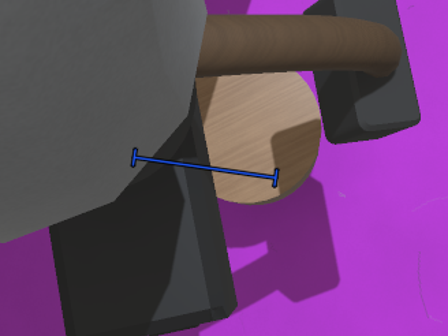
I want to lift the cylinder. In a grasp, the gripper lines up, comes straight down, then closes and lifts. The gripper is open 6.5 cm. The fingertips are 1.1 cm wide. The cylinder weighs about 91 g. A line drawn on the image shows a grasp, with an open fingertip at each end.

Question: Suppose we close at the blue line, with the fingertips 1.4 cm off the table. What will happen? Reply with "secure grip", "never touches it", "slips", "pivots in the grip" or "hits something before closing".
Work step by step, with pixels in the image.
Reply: Open fingertips: (134, 157) and (275, 177)
Way in: a finger hits the cylinder at (275, 160).
Answer: hits something before closing
